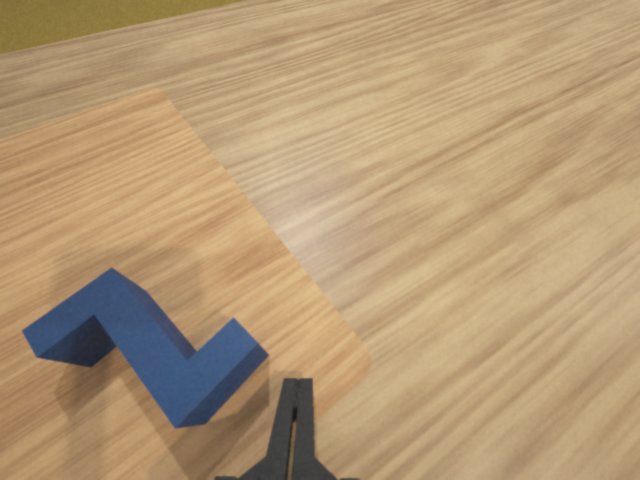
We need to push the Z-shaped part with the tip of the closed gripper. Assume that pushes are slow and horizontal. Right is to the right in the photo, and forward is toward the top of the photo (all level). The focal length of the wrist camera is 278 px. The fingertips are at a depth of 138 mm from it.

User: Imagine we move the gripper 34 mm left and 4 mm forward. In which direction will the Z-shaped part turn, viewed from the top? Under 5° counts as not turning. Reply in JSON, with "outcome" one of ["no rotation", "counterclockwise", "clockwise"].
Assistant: {"outcome": "no rotation"}
